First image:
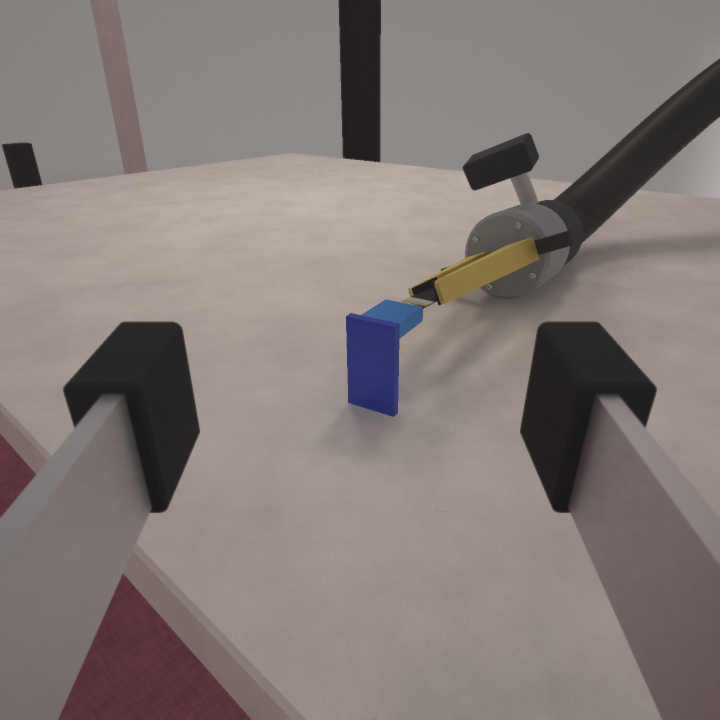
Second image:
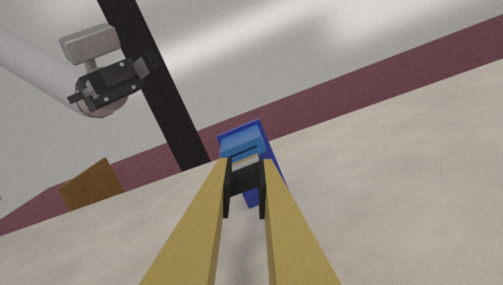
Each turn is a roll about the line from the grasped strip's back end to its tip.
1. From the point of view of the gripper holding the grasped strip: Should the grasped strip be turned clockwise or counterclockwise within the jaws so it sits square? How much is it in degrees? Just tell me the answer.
clockwise, 24°
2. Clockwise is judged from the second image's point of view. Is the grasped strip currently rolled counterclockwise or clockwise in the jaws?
counterclockwise
